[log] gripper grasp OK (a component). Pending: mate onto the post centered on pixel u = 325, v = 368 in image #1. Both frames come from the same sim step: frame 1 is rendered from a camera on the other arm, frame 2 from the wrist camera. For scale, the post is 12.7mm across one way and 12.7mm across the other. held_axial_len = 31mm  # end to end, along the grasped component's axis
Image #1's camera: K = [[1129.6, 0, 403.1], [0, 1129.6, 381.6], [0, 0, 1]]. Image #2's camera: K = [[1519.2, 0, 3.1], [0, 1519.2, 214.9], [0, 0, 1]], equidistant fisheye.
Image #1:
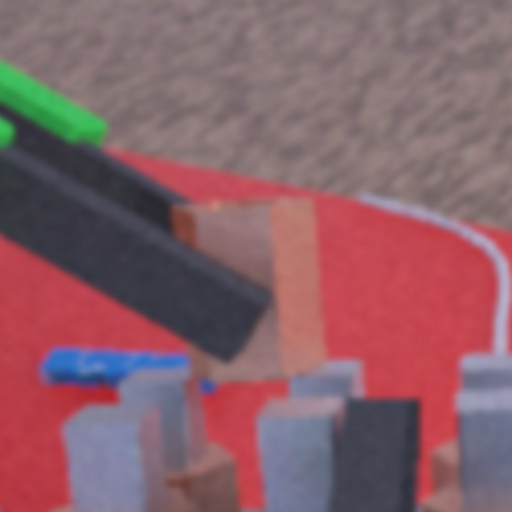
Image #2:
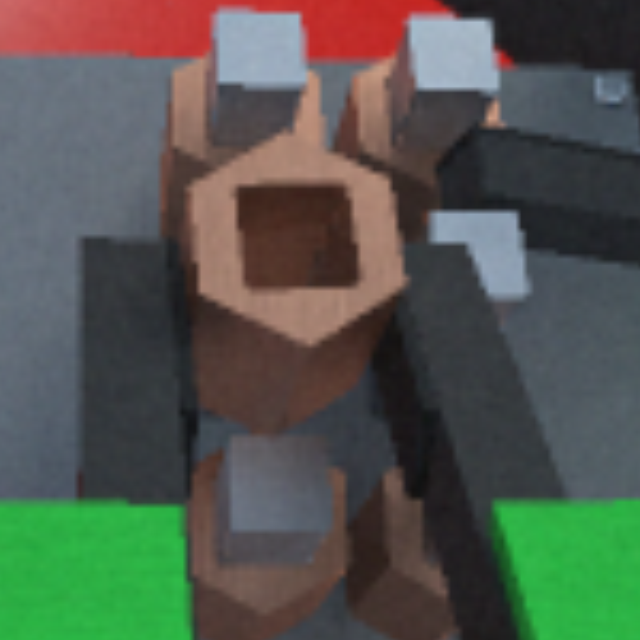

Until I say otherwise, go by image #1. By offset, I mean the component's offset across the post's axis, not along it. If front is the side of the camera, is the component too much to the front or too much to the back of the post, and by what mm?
Too much to the back, 4.3 mm.
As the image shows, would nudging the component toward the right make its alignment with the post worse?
No
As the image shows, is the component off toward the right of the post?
No
